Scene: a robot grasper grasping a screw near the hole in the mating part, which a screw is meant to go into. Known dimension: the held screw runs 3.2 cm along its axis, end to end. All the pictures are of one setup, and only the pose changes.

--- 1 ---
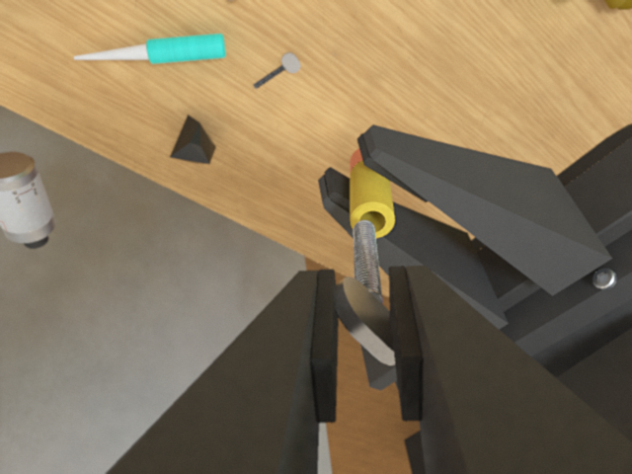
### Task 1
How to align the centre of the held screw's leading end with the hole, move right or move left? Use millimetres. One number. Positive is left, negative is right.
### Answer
-1.6

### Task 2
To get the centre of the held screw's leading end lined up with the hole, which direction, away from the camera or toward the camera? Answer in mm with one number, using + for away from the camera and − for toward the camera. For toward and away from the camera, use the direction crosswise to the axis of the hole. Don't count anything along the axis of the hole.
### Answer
2.1

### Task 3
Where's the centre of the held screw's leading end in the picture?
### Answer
(364, 229)

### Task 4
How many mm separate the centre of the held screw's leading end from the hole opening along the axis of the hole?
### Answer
5.3 mm

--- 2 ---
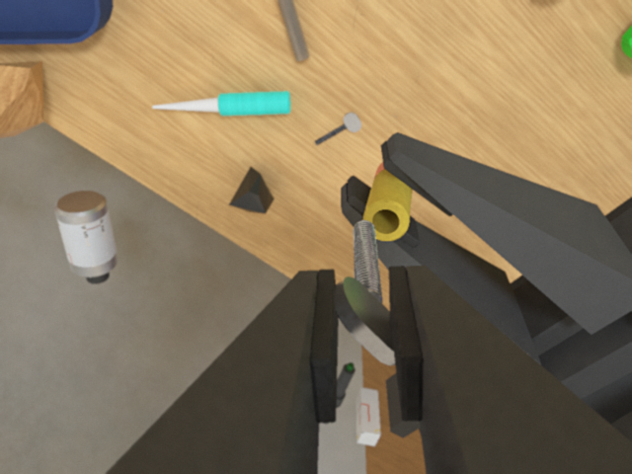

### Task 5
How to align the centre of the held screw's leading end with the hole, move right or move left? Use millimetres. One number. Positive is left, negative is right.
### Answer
-3.5

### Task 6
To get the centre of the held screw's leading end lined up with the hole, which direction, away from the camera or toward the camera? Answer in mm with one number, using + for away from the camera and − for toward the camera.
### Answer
-0.9

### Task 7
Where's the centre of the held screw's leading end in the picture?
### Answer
(364, 229)

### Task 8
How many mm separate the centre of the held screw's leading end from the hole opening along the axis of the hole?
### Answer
3.2 mm

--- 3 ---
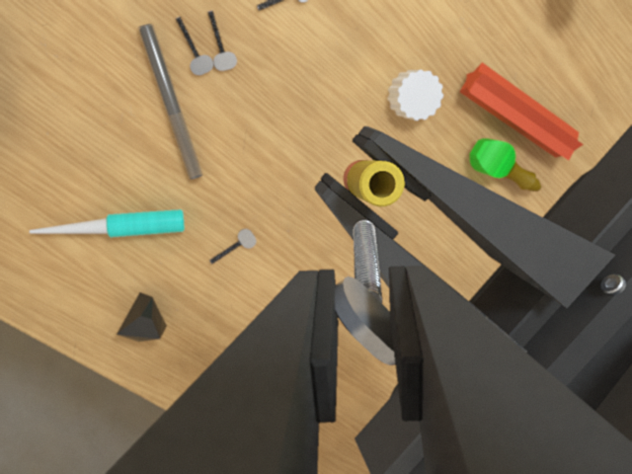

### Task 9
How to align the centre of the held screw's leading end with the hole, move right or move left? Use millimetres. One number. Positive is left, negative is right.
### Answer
-3.8

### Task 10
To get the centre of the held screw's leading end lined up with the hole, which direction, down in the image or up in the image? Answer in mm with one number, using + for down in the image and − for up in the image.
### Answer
-7.9

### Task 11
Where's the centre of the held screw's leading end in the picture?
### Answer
(364, 229)

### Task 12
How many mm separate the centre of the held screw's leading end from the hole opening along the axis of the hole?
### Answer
Hard to tell when looking along the axis: about 0 to 7 mm. A look from the side would help.

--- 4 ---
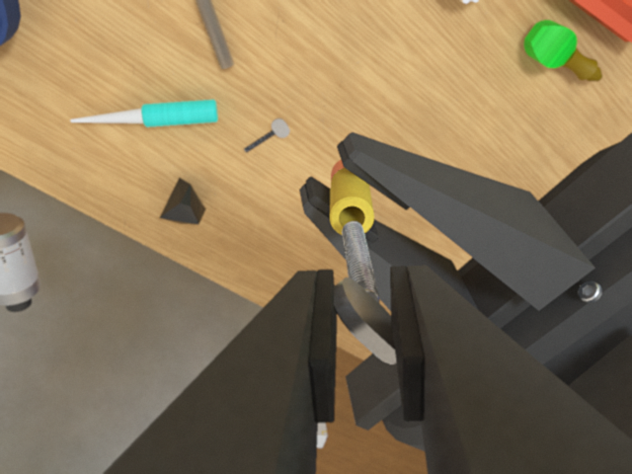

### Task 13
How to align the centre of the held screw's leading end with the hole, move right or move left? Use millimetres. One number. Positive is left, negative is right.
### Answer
0.0

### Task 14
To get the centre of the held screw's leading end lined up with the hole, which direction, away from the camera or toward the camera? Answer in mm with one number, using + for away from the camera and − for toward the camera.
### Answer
0.0

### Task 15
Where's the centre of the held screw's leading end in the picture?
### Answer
(352, 230)

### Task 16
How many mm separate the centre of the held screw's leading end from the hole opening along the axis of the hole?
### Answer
5.6 mm

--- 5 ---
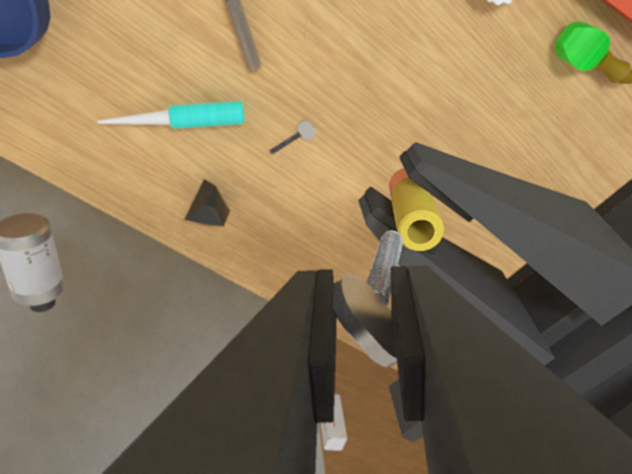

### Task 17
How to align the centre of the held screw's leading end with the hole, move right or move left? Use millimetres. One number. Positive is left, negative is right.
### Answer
-5.4

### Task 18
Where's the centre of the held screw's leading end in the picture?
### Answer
(392, 240)

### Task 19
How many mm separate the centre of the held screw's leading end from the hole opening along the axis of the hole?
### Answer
3.3 mm

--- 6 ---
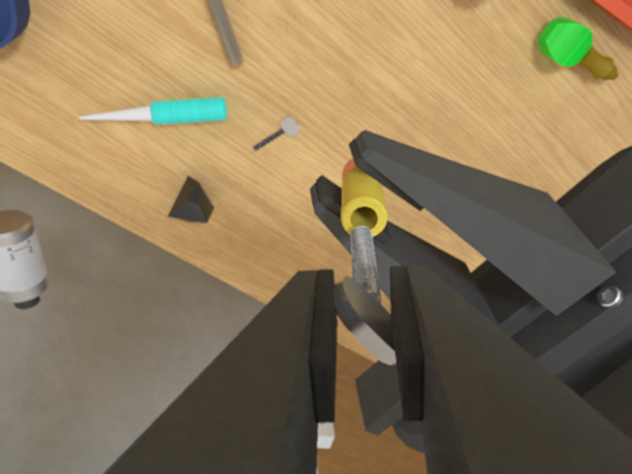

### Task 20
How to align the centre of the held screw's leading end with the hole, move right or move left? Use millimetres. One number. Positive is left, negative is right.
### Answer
-0.7

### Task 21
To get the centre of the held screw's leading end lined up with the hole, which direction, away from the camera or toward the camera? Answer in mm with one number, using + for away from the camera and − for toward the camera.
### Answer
-2.0

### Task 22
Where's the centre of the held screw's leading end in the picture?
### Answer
(361, 235)

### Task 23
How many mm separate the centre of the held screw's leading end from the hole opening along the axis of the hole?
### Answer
2.5 mm
